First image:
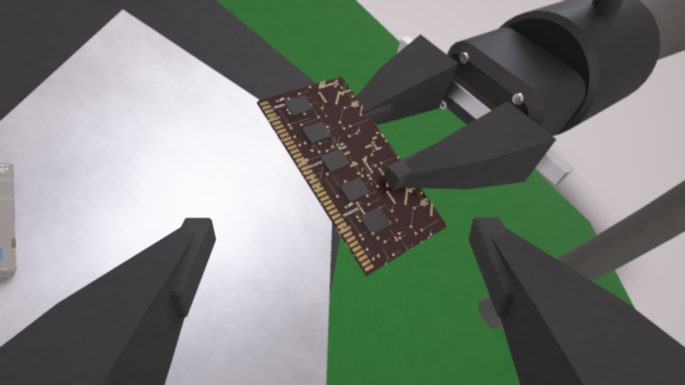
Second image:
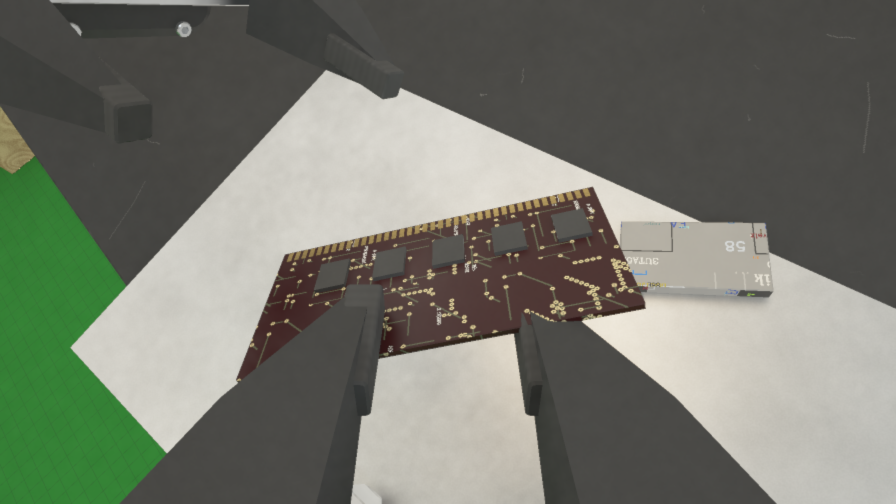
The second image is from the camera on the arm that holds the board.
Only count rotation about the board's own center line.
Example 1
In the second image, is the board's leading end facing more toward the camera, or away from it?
away
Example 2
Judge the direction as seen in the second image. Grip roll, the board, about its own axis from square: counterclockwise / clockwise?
counterclockwise
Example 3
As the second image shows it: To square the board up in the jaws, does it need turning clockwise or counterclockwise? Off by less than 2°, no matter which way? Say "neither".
clockwise
